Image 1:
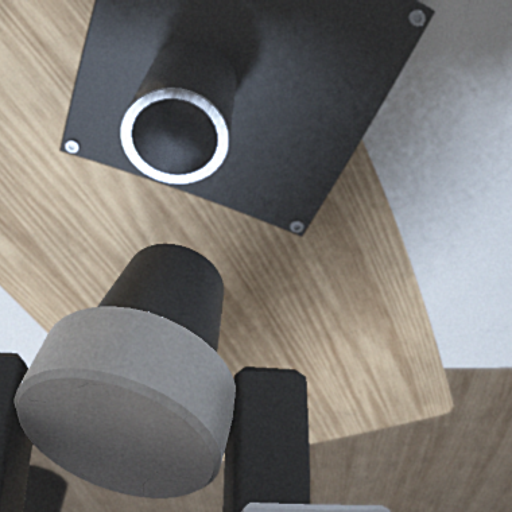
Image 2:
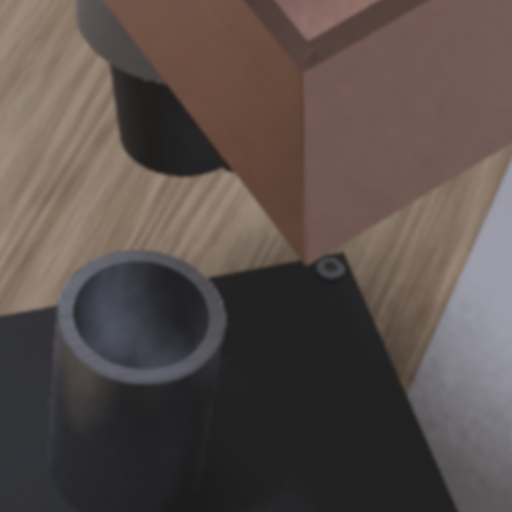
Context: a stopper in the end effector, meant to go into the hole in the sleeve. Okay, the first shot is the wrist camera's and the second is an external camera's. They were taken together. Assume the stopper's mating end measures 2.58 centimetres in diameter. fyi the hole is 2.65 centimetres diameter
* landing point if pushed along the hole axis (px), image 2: [155, 351]
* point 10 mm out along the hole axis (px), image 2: [144, 282]
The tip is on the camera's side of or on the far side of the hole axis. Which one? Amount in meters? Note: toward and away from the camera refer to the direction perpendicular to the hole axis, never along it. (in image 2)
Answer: 0.0086 m to the camera's side
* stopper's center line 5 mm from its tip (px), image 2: [182, 112]
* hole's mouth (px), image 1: [174, 138]
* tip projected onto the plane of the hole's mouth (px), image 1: [203, 148]
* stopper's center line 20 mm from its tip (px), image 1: [148, 352]
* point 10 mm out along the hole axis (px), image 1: [169, 153]
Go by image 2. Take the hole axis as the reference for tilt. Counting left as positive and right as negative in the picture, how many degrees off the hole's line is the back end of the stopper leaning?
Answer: 3°
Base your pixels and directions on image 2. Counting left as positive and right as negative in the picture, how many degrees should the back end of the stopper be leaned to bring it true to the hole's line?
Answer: -3°
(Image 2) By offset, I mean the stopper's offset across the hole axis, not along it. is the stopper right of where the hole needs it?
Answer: yes
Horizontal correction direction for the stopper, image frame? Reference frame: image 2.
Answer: left
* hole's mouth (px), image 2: [141, 314]
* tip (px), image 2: [181, 133]
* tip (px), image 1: [174, 284]
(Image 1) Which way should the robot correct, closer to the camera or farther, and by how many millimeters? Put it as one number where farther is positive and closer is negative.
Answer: -0.9 mm
